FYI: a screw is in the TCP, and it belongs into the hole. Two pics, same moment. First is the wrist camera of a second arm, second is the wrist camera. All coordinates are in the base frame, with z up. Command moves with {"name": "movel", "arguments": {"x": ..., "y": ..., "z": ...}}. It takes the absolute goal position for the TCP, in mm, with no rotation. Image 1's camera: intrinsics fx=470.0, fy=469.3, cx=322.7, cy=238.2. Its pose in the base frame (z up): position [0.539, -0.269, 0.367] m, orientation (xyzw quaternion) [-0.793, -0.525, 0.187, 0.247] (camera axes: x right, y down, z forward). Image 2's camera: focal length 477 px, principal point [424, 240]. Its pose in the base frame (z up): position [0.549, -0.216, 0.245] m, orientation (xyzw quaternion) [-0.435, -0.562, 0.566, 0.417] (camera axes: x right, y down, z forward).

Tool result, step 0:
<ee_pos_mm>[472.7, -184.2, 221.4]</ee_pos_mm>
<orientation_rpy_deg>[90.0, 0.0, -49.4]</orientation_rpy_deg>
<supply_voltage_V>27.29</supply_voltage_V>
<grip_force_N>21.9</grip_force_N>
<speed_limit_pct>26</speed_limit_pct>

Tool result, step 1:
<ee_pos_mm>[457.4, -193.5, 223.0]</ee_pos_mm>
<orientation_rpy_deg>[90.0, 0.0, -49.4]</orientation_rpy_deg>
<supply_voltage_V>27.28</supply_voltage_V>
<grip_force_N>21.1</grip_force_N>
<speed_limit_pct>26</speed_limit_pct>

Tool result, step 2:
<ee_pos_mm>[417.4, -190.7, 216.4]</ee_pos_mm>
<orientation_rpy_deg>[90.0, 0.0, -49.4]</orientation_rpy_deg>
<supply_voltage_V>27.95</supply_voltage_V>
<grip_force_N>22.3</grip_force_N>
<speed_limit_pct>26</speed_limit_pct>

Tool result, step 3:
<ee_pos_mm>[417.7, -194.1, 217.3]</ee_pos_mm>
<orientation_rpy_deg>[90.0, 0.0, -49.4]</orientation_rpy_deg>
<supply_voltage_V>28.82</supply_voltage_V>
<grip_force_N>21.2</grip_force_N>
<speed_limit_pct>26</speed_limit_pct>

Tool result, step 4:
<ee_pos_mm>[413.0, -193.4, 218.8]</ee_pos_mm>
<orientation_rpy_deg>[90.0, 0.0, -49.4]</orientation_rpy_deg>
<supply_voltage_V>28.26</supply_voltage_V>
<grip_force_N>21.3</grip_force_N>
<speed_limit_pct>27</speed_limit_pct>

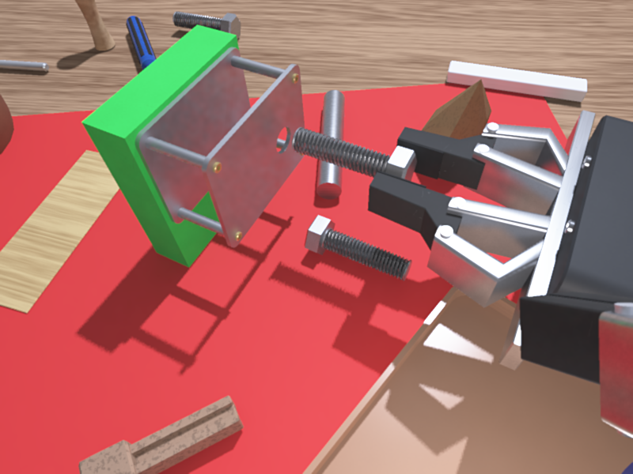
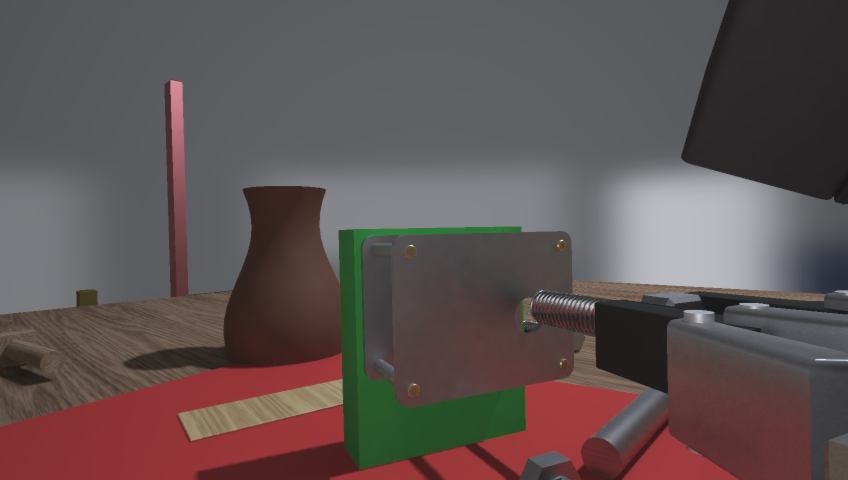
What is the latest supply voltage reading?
28.26 V
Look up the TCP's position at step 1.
[457.4, -193.5, 223.0]
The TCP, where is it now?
[413.0, -193.4, 218.8]
